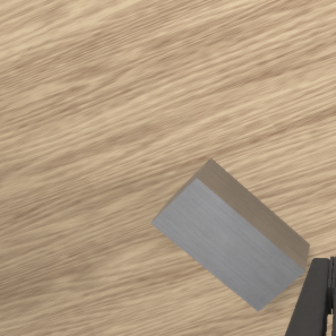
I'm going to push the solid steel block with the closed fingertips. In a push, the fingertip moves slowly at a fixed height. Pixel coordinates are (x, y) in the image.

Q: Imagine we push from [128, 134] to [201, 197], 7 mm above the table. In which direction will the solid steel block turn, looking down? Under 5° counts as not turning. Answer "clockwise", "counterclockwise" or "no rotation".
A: no rotation
